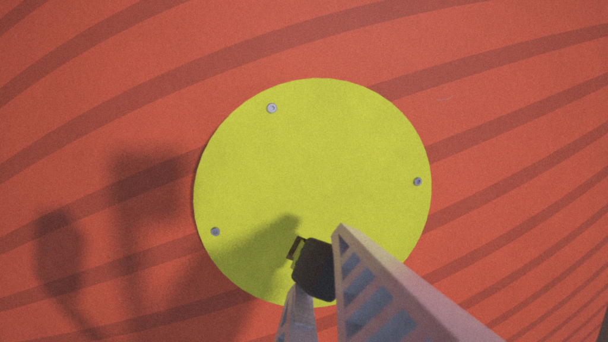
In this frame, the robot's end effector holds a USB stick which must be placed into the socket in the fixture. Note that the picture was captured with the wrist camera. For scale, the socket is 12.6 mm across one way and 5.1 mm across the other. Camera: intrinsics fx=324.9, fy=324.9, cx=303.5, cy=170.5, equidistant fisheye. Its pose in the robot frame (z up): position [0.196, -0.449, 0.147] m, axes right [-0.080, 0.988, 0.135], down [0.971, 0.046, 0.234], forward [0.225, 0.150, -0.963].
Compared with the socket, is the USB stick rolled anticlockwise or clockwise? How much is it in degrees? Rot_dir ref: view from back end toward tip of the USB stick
0°

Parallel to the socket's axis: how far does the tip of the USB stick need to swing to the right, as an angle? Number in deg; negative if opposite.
11

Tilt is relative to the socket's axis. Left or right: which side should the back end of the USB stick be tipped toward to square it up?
Left

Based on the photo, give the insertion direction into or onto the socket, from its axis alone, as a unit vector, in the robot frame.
[0.00, 0.00, -1.00]

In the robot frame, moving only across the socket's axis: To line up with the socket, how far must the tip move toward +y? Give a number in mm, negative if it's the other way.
0.2

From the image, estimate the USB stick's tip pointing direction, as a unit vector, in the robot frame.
[0.33, -0.11, -0.94]

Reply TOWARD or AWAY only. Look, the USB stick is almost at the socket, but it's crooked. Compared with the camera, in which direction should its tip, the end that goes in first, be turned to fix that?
TOWARD

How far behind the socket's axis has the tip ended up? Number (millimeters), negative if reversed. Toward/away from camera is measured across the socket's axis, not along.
-3.2

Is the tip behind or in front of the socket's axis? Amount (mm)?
3.2 mm in front

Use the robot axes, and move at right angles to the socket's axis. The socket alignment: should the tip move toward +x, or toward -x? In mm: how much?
3.3 mm +x
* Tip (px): (300, 256)
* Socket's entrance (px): (296, 248)
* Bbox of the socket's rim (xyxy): [285, 235, 307, 261]
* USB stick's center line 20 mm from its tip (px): (314, 264)
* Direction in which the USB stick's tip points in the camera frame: [-0.26, 0.10, 0.96]
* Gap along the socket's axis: 13.2 mm
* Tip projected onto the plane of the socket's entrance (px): (296, 242)
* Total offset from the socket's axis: 3.3 mm
